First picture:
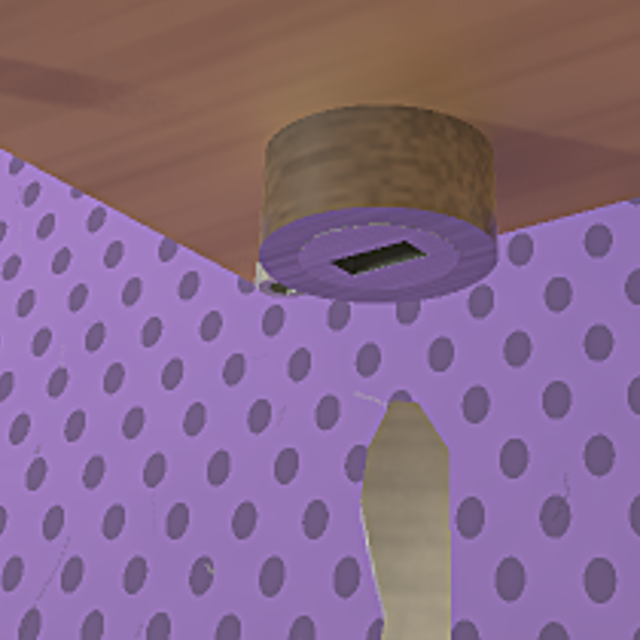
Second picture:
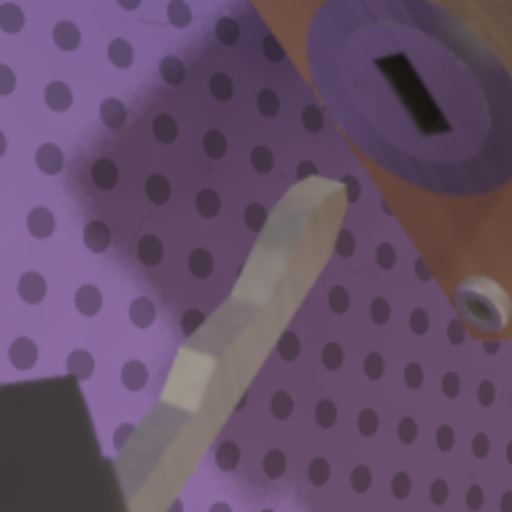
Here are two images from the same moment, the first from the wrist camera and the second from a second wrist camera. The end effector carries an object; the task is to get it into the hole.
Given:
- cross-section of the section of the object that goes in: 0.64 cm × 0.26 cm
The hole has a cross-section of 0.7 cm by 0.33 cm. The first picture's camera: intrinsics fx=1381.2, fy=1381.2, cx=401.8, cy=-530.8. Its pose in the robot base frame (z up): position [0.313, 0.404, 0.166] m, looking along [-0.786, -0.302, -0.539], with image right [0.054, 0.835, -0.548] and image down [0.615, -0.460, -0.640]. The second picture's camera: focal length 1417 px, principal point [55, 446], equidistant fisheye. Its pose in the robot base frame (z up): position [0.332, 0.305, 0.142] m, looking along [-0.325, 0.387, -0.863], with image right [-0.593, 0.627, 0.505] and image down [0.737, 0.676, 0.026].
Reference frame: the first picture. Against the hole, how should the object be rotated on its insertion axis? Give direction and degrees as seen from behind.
Anticlockwise 33°
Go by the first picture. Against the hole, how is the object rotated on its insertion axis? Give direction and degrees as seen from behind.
Clockwise 33°
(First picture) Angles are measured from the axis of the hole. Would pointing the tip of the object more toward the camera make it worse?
No
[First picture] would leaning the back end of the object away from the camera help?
yes
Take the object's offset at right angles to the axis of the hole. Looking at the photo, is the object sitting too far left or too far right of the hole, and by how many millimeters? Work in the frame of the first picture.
Too far right, 2 mm
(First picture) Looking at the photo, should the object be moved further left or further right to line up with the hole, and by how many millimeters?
Further left, 2 mm
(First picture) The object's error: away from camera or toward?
Away from the camera.
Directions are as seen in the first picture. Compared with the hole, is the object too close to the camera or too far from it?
Too far
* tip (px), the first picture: [404, 410]
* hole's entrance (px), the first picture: [378, 257]
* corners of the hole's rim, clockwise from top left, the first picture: [329, 261], [405, 240], [428, 254], [353, 274]
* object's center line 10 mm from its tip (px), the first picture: [402, 577]
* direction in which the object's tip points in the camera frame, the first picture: [0.01, -0.53, 0.85]
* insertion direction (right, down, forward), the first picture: [-0.01, -0.64, 0.77]
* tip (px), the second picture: [329, 189]
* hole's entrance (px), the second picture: [413, 94]
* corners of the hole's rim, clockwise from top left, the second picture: [372, 59], [404, 51], [454, 130], [422, 136]
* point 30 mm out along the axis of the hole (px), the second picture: [167, 375]
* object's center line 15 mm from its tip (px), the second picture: [231, 339]
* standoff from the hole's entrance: 10 mm
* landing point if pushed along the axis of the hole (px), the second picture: [400, 109]
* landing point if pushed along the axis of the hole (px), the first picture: [403, 264]
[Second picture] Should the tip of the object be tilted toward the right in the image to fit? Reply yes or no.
yes
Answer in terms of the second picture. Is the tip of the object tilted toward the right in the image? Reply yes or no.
no
